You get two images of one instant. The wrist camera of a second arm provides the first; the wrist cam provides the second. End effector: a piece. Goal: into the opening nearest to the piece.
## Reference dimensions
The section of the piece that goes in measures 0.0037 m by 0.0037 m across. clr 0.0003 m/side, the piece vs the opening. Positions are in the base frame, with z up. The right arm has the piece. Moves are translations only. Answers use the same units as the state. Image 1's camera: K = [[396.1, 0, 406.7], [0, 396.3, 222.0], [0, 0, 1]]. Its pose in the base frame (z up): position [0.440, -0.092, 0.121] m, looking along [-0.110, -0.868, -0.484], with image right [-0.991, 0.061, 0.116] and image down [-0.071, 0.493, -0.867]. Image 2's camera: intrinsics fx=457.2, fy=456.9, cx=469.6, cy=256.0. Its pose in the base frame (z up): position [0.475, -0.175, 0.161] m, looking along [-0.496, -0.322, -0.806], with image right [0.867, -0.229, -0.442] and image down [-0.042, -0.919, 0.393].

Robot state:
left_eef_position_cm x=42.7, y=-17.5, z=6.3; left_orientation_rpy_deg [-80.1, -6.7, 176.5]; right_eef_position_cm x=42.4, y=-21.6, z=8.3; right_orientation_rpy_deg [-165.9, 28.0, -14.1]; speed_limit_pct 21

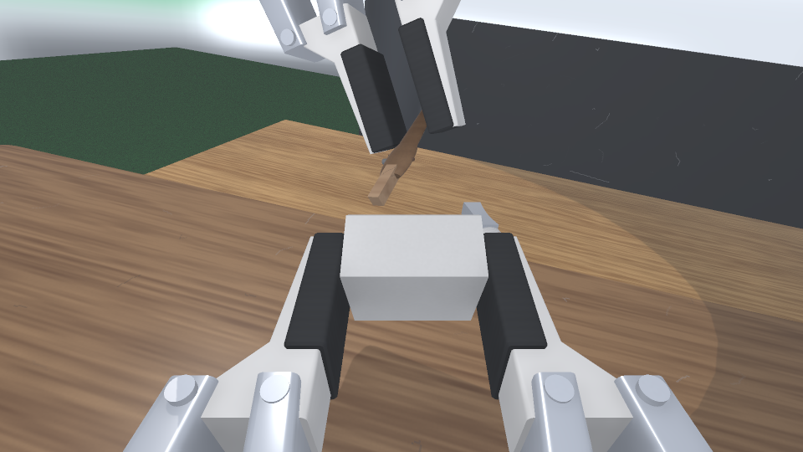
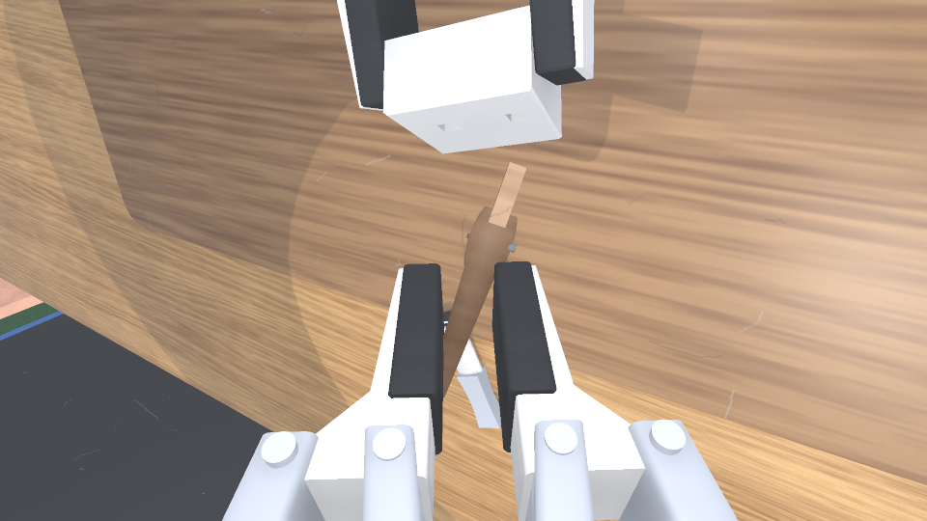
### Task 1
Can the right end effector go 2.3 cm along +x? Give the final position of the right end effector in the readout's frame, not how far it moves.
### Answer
x=44.7, y=-21.6, z=8.3

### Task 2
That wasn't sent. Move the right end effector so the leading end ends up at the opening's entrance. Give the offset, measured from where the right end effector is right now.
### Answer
x=0.0, y=0.9, z=-0.6
